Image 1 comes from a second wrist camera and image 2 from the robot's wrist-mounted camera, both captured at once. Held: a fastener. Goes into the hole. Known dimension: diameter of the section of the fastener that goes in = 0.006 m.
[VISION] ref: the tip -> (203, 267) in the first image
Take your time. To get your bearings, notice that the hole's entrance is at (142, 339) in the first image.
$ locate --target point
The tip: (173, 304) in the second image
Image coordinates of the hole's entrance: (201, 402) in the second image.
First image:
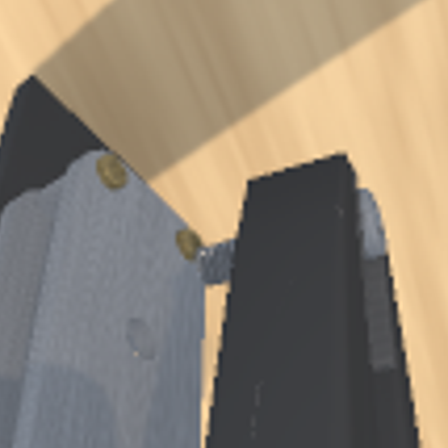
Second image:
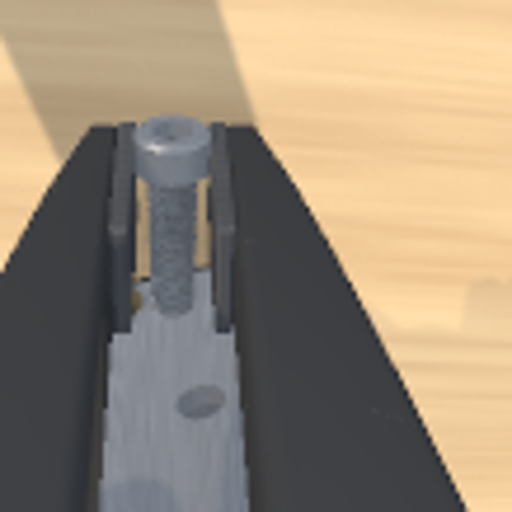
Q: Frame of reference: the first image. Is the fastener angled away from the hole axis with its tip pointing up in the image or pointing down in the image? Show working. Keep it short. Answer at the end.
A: Tip at (203, 267)
20 mm back along its center line: (339, 230)
If it were straight, that would be at (324, 206)
The difference has a component of 28.0 px down in the image
At about 7.52 px/mm, that's 28.0 / 7.52 = 3.7 mm
Its rear end leans asin(3.7 / 20) = 11° that way, so its tip points up in the image
Answer: Up
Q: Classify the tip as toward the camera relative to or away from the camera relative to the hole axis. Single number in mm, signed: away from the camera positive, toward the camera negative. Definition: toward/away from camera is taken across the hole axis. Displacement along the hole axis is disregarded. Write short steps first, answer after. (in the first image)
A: The first image: tip at (203, 267), hole at (142, 339)
The second image: tip at (173, 304), hole at (201, 402)
Let g be the gap along the axis, d the offset away from the first image's camera, and s the offset downward in the first image
s ≈ -5.2 mm
In the first image it looks 12.1 mm out along the axis: 0.84 g + 0.54 d + 0.01 s = 12.1
In the second image it looks 0.2 mm across the axis (right is positive): 0.77 d + 0.63 s = 0.2
Solving: g = 11.6 mm, d = 4.5 mm
Answer: +4.5
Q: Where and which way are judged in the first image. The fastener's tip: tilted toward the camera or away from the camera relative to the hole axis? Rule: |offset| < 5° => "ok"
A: Toward
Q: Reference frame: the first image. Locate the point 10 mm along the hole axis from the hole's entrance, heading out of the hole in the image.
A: (197, 312)
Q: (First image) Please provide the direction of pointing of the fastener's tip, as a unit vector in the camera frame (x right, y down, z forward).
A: [-0.93, 0.26, 0.26]
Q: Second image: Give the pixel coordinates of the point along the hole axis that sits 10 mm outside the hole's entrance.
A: (183, 344)
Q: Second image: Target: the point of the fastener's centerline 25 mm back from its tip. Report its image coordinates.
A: (172, 133)
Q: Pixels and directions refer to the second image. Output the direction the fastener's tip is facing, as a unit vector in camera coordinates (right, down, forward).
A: [-0.01, 0.86, 0.52]
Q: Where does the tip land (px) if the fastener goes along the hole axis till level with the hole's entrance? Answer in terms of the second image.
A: (193, 370)
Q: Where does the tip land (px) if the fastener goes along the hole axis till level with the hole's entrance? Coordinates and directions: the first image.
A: (141, 299)
